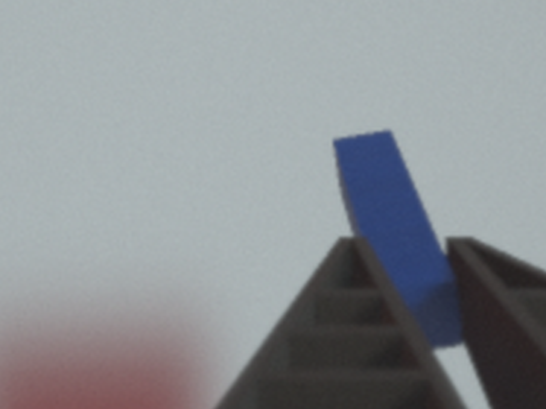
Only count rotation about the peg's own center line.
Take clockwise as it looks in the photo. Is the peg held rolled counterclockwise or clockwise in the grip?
counterclockwise
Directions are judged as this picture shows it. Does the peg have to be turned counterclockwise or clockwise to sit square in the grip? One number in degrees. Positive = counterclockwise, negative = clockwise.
-10
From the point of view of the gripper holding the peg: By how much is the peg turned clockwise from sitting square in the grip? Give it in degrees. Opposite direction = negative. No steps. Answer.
-10
